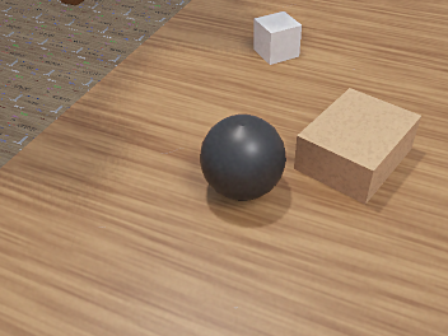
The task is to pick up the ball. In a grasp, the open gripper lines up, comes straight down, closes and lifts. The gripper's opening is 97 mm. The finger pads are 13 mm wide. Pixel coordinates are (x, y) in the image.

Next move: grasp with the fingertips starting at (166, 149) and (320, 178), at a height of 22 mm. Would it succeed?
Yes
